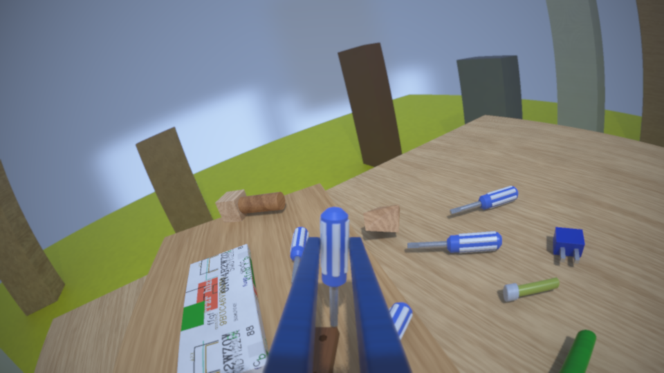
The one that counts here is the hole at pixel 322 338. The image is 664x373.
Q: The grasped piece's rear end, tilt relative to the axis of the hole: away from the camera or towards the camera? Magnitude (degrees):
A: Away, 4 degrees

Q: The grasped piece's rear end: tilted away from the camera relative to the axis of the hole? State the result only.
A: Yes

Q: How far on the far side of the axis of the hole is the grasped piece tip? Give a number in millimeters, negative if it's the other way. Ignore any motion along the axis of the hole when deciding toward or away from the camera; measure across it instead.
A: 4.0

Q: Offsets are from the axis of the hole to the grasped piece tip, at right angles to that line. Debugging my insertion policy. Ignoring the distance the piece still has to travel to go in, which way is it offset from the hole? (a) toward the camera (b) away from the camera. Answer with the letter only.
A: b

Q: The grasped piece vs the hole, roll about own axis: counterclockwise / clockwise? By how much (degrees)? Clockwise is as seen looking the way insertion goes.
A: Hard to tell from this view: somewhere between 15 degrees clockwise and 20 degrees counterclockwise. A closer look or another angle would help.
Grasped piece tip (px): (334, 324)
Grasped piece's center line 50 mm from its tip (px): (334, 257)
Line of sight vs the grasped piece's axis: 46 degrees
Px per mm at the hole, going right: 1.6
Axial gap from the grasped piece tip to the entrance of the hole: 4.2 mm
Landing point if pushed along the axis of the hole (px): (335, 327)
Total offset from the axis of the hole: 10.8 mm
